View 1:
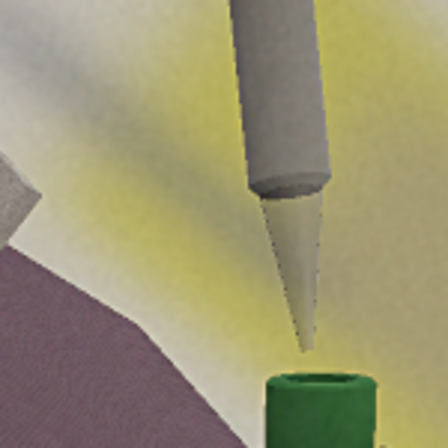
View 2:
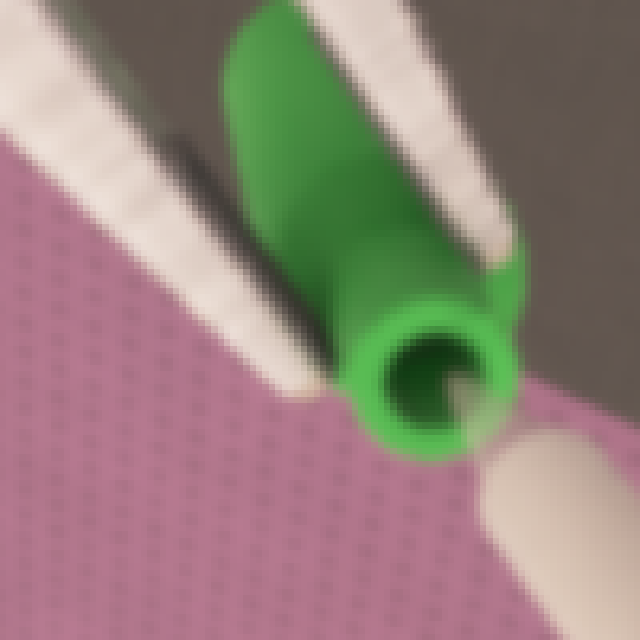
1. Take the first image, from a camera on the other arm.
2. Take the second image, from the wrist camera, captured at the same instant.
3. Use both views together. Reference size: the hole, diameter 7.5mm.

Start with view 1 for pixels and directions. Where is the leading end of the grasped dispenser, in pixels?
[307, 350]

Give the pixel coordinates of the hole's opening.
[320, 378]

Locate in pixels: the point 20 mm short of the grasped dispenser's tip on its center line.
[287, 160]

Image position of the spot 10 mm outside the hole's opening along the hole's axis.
[323, 283]

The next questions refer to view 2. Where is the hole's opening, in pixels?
[435, 381]

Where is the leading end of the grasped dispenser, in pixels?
[458, 382]

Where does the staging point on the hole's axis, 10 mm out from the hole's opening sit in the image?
[454, 431]

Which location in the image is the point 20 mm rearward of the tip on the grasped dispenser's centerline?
[558, 509]

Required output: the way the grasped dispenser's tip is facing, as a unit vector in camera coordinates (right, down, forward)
[-0.33, -0.52, 0.79]

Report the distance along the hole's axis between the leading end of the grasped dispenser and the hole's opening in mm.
3.0 mm

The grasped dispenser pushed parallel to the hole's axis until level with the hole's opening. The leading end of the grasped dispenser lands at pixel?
[453, 368]

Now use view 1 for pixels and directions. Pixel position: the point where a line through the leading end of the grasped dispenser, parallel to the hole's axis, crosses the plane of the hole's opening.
[306, 378]

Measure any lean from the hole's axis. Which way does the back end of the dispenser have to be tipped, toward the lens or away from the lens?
Toward the lens

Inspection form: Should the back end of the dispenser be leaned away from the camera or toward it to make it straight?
The back end should be leaned 9.5° toward the camera.

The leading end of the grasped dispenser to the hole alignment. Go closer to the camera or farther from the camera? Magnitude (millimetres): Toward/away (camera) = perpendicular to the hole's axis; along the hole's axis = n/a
0.3 mm farther

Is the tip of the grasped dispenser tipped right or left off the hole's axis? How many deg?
7.0° right

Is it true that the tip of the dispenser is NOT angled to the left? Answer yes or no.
yes

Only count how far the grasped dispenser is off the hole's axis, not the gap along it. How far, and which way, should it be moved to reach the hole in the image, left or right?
1.5 mm right

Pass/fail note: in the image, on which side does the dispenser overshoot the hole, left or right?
Left

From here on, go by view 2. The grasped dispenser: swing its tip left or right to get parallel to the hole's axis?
right

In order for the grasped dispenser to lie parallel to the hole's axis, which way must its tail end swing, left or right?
left
